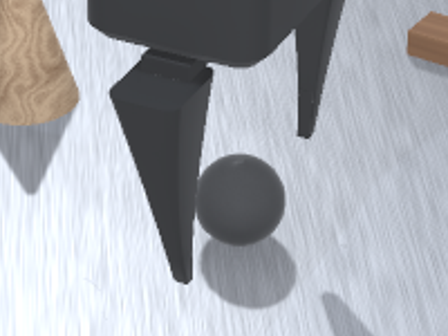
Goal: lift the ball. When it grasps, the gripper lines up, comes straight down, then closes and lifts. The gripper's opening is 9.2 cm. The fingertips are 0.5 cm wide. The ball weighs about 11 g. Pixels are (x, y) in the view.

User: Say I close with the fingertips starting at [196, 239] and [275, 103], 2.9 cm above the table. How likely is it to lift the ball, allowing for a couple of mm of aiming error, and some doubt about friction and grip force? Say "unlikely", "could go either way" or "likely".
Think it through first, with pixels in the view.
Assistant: Way in: clear.
The fingers overlap it by 0.3 cm from their tips.
They meet a corner or a slope.
That's too steep for friction to hold.
Answer: unlikely
